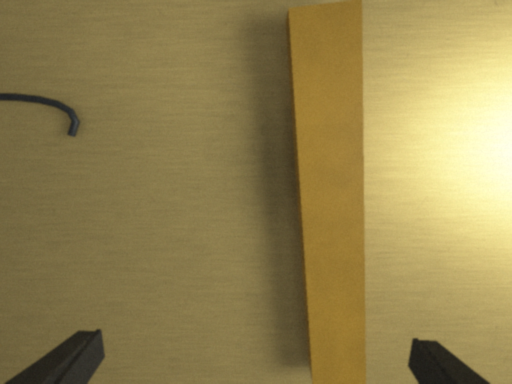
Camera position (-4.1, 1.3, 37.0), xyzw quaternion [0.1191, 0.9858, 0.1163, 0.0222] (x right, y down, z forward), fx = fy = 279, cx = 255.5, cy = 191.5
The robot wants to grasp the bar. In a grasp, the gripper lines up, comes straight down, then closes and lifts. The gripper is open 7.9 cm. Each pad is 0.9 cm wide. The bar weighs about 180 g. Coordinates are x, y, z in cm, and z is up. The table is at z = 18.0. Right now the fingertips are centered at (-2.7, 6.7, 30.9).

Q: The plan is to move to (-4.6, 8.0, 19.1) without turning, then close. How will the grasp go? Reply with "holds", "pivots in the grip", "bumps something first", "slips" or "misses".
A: bumps something first

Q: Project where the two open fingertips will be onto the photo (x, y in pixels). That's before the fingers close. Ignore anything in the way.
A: (232, 219) and (349, 222)

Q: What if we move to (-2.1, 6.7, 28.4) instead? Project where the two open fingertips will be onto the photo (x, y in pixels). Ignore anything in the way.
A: (126, 292) and (354, 298)

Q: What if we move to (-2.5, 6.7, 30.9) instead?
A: (98, 344) and (404, 352)

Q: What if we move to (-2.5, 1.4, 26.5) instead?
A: (111, 134) and (324, 138)

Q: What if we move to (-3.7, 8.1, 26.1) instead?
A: (196, 281) and (379, 286)

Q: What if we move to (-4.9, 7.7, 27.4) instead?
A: (217, 282) and (423, 287)
